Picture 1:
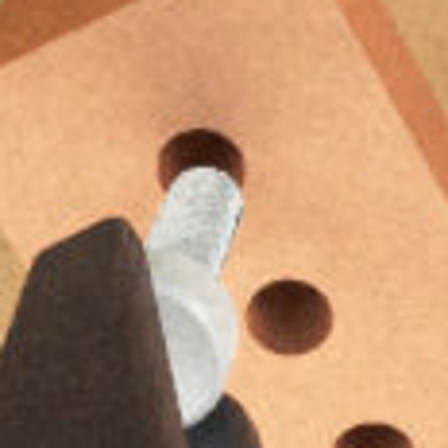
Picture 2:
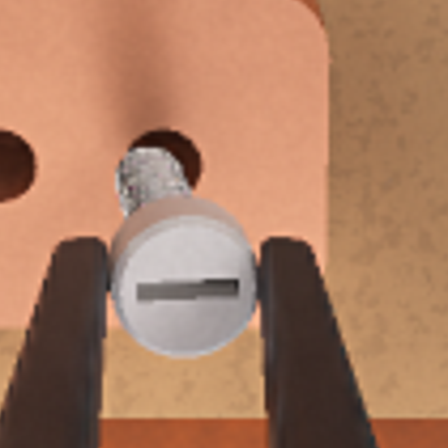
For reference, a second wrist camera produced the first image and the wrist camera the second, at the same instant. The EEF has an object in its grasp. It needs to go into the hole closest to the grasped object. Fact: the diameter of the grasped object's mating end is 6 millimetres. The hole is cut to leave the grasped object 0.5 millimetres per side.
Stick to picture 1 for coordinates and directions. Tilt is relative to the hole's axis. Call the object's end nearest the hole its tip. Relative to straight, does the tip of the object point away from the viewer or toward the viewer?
away

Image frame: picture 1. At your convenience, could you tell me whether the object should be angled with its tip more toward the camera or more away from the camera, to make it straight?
Toward

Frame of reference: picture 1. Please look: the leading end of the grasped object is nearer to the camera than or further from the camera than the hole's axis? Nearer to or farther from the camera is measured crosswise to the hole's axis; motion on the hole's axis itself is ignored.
Further

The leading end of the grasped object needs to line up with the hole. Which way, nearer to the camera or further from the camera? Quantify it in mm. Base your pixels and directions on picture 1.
Nearer, 1.1 mm

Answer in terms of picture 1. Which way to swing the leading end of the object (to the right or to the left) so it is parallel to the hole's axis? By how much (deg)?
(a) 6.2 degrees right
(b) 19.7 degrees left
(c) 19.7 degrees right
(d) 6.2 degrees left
d
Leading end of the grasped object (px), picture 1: (205, 202)
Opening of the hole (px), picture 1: (200, 169)
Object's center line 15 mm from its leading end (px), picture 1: (172, 284)
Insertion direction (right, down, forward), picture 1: [0.08, -0.39, 0.92]
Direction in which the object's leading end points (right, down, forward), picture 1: [0.18, -0.30, 0.94]
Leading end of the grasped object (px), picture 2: (147, 177)
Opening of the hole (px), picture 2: (163, 166)
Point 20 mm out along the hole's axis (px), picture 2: (160, 253)
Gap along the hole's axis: 3.1 mm
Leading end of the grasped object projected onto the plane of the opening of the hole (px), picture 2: (148, 165)
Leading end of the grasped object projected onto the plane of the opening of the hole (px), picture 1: (208, 183)

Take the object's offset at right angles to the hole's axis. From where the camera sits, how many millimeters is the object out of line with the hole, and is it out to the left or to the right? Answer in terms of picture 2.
1.3 mm, to the left

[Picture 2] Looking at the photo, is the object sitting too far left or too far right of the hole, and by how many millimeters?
Too far left, 1.3 mm
